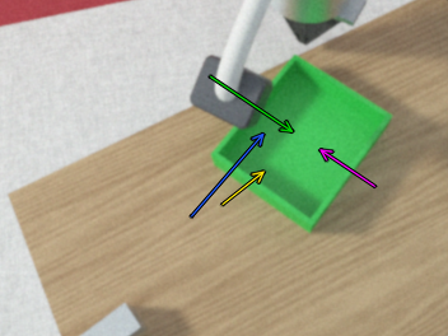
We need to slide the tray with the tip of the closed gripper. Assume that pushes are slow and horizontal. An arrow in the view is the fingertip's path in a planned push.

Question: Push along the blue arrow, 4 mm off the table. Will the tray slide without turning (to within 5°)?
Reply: No.
